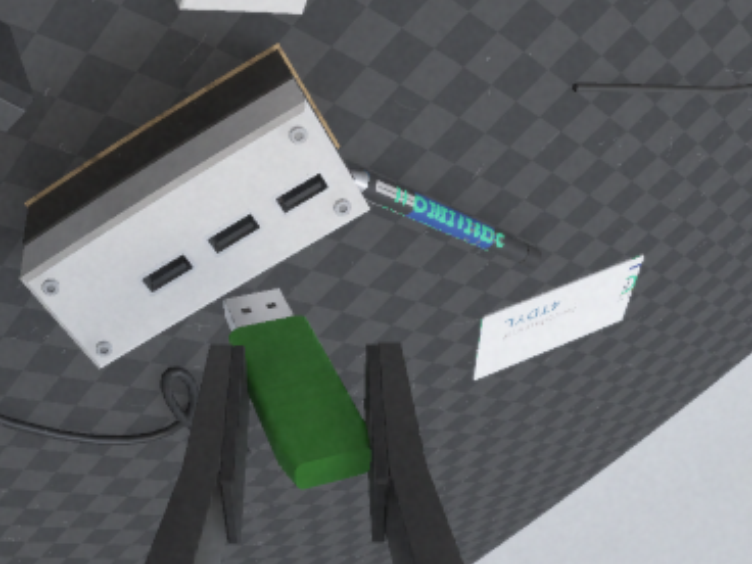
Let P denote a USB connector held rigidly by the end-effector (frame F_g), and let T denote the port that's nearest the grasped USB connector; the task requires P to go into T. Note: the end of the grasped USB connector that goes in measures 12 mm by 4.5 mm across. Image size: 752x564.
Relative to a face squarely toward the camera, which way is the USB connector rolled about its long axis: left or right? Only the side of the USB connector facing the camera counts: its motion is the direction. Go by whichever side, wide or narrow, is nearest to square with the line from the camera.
right

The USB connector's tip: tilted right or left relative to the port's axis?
left

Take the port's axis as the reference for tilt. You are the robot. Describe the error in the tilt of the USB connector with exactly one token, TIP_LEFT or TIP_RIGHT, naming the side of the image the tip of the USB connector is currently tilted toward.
TIP_LEFT

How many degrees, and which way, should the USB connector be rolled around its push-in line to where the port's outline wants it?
27° counterclockwise.

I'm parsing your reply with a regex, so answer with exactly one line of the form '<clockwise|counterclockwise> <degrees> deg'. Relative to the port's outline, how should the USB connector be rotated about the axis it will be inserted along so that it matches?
counterclockwise 27 deg

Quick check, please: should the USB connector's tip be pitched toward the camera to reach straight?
No

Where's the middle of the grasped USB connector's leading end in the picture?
(251, 302)

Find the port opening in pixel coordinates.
(233, 233)

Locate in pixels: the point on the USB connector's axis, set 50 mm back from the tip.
(332, 464)

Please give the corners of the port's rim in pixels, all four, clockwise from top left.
(206, 239), (250, 213), (260, 227), (217, 253)

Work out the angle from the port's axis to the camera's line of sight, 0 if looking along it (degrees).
28°

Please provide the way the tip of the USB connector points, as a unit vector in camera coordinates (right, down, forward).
[-0.31, -0.57, 0.76]

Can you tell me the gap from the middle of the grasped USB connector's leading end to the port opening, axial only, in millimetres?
31.0 mm

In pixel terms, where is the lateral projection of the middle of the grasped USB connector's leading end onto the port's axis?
(252, 302)

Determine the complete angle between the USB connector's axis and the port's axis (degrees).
7°
